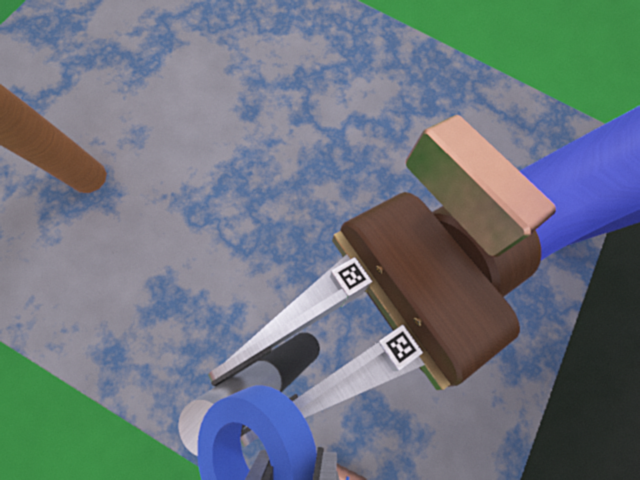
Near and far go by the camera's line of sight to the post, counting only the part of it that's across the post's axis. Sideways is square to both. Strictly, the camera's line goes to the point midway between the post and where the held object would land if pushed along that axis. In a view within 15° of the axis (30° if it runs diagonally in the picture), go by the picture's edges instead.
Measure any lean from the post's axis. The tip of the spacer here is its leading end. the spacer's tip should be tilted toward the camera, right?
no

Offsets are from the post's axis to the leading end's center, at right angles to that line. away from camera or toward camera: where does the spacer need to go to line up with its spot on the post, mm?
away from camera, 24 mm

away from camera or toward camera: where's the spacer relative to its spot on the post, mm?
toward camera, 24 mm

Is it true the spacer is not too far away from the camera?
Yes

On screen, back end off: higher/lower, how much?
Higher, 12°

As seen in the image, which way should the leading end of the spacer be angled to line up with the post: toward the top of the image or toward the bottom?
top

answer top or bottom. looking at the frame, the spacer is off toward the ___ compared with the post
bottom

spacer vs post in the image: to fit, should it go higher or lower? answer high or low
high
